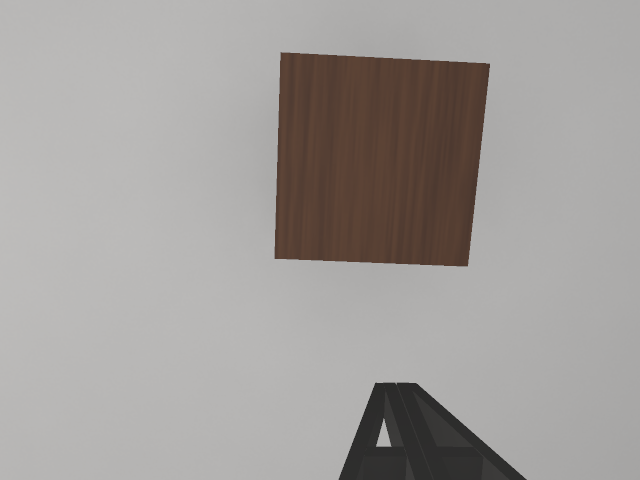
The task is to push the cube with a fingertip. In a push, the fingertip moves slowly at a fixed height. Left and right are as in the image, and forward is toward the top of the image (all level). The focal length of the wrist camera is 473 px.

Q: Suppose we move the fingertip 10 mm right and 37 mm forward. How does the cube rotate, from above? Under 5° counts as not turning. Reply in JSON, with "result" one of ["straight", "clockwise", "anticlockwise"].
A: {"result": "anticlockwise"}

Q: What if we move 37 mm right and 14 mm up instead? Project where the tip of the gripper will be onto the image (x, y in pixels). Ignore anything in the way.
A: (612, 433)

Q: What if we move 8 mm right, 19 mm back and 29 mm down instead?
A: (402, 404)

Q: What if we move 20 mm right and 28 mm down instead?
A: (451, 342)

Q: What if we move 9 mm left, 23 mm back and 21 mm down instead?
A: (342, 435)
